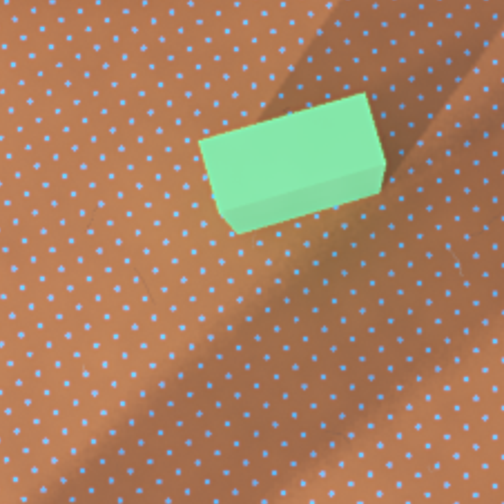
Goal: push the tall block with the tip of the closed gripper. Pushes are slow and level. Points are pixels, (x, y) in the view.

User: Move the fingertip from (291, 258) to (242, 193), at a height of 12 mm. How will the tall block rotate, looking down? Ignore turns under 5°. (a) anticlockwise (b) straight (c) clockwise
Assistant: c
